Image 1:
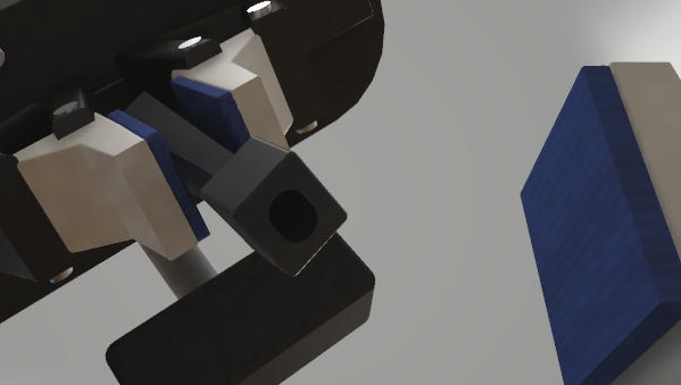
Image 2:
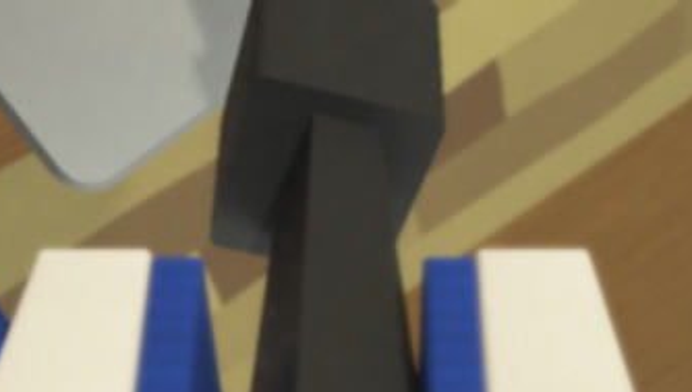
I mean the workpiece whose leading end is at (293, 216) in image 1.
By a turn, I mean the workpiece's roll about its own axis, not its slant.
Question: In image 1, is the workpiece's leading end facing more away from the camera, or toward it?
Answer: Toward
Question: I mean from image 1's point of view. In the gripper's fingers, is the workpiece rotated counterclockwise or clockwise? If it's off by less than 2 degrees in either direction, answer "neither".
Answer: Counterclockwise
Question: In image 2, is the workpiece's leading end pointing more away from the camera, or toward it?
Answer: Away
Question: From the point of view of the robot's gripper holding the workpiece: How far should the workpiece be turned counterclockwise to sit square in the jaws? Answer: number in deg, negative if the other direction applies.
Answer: 16.7
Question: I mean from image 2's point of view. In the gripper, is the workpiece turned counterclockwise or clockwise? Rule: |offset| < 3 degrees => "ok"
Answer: Clockwise
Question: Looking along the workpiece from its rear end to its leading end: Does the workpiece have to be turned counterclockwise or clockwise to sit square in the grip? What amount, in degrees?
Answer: Counterclockwise, 16.7 degrees
